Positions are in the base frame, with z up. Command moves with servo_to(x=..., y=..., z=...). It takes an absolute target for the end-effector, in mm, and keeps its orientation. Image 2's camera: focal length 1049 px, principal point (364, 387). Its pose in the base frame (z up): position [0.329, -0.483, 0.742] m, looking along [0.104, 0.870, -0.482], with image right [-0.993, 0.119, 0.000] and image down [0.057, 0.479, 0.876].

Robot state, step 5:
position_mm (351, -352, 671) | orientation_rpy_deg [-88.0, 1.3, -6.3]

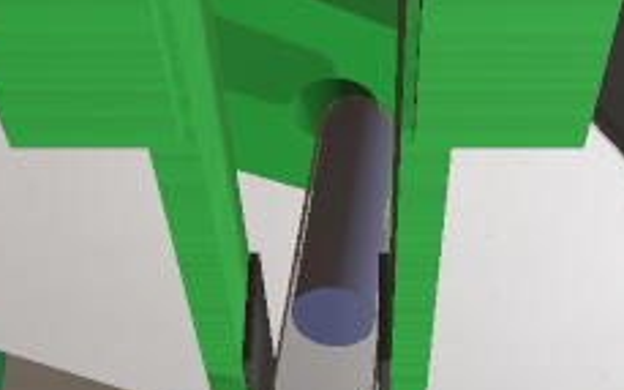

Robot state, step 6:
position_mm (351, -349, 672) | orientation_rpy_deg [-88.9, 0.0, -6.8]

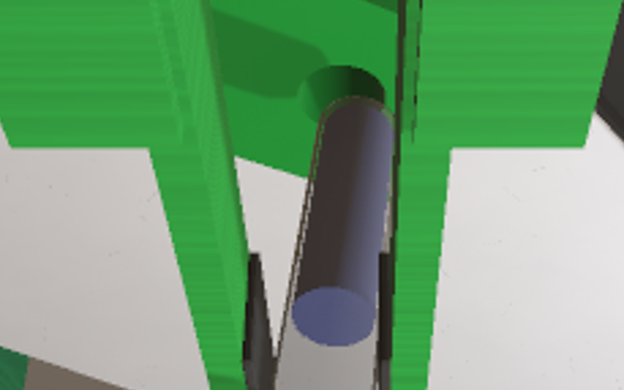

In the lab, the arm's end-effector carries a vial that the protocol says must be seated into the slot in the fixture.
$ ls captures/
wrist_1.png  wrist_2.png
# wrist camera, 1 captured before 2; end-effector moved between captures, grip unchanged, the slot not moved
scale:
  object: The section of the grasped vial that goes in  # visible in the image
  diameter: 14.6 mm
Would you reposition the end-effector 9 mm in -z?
servo_to(x=351, y=-349, z=663)
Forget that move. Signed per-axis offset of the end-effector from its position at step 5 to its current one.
(0, 3, 1)
